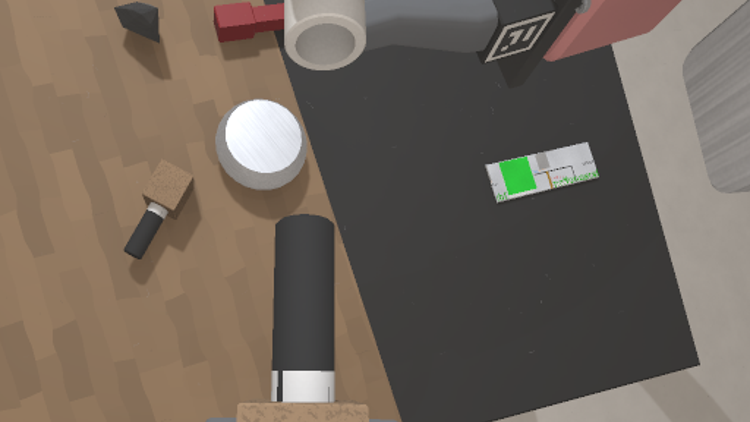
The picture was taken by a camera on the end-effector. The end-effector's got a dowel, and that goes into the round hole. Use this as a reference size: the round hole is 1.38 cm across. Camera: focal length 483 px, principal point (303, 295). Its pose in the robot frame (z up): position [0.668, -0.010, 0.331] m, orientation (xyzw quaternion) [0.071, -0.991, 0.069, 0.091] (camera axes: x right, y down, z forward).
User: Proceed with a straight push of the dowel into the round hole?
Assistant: No. Shift the dowel 5.5 mm right and 2.1 mm closer to the camera. Then slide it straight in.

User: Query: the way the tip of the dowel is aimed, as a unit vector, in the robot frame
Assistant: [0.11, -0.99, -0.05]

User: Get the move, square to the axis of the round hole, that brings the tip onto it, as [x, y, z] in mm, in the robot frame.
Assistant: [-4.8, -0.9, 3.3]

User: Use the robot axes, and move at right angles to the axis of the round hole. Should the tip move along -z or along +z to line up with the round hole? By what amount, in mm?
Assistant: 3.3 mm +z

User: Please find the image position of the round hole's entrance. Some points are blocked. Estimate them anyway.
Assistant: (325, 45)

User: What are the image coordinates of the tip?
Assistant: (305, 223)

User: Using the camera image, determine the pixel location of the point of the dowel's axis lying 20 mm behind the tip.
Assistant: (304, 313)

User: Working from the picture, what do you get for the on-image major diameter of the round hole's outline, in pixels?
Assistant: 60

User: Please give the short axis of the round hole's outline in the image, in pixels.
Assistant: 41

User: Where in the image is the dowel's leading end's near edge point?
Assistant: (304, 214)

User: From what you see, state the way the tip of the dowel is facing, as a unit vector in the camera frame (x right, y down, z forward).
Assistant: [0.01, -0.98, 0.18]

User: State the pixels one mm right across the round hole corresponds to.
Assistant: 4.4

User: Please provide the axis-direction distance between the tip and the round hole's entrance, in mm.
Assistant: 41.8

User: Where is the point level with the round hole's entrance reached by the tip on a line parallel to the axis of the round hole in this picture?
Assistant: (301, 52)

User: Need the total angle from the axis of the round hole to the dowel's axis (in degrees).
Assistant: 1.8
